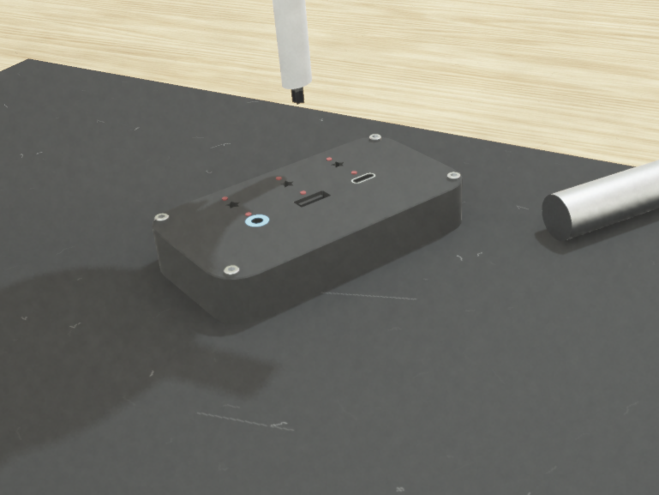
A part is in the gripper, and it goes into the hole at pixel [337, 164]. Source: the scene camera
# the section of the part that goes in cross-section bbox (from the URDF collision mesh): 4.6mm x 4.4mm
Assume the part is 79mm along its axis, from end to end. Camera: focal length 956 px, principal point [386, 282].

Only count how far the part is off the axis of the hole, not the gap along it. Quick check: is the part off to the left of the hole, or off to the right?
It's off to the left.
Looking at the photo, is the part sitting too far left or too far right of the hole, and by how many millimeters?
Too far left, 12.2 mm
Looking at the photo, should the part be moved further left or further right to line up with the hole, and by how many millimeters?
Further right, 12.2 mm
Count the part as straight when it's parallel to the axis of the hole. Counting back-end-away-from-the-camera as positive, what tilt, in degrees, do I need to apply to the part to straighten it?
4.1 degrees
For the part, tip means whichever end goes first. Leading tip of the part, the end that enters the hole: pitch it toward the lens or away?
Toward the lens
